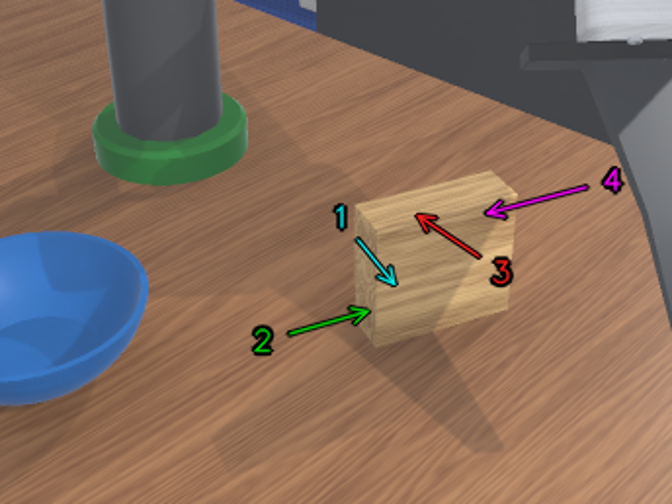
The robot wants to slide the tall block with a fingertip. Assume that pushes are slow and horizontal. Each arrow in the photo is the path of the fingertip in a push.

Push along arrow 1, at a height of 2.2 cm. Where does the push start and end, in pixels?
From (357, 239) to (394, 284)

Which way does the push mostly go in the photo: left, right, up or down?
down

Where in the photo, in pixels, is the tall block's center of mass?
(434, 258)

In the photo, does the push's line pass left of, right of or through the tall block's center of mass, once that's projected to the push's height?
Left of it

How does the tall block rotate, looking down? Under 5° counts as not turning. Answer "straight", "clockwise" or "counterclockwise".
counterclockwise
